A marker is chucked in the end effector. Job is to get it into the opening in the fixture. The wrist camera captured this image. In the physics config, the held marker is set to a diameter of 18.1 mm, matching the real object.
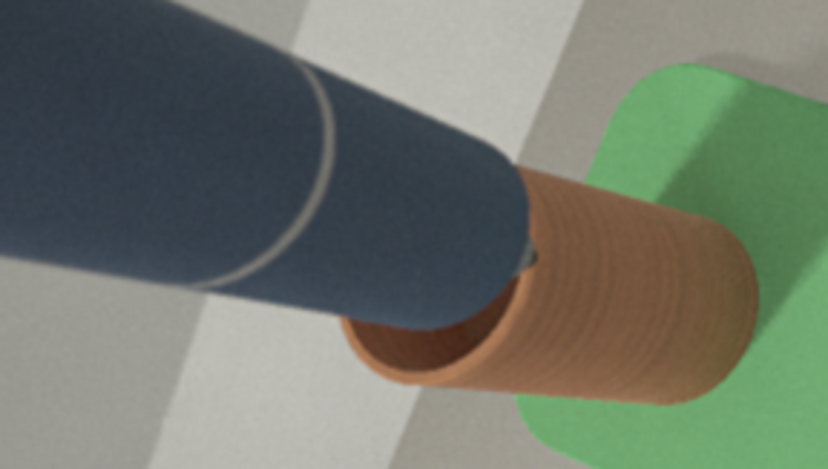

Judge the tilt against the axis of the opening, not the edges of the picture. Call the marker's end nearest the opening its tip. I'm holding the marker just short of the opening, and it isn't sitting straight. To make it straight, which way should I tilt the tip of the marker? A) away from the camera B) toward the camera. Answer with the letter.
B

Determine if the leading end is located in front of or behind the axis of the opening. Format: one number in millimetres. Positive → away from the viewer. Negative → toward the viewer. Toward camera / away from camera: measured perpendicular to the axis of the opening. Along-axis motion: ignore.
-13.5

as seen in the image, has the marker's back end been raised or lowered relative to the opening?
it's been raised.
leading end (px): [529, 258]
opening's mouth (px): [432, 265]
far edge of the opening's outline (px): [349, 248]
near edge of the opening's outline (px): [518, 281]
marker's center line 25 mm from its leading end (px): [425, 226]
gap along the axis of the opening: 2.5 mm
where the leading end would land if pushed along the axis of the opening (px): [543, 261]
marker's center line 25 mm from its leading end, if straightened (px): [369, 225]
